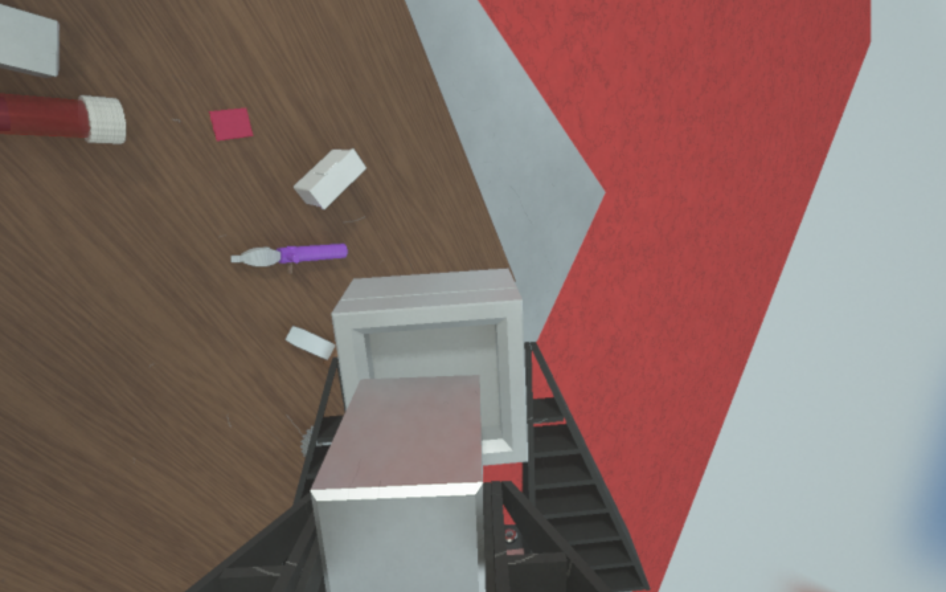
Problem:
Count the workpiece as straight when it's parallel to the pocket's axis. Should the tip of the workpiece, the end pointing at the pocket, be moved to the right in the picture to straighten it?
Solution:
No
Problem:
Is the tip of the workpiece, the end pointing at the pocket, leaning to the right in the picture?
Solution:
Yes
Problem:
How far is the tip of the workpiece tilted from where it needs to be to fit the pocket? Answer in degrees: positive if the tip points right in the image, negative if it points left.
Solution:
+2.6°
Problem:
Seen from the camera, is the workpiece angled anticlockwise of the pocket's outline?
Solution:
No
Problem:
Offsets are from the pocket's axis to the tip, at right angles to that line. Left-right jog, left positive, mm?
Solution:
-2 mm
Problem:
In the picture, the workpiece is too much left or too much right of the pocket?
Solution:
Too much left
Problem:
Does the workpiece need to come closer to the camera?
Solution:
Yes.
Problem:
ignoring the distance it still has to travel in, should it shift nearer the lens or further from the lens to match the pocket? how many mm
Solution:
nearer the lens, 3 mm
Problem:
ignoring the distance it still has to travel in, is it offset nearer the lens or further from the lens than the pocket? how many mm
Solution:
further from the lens, 3 mm
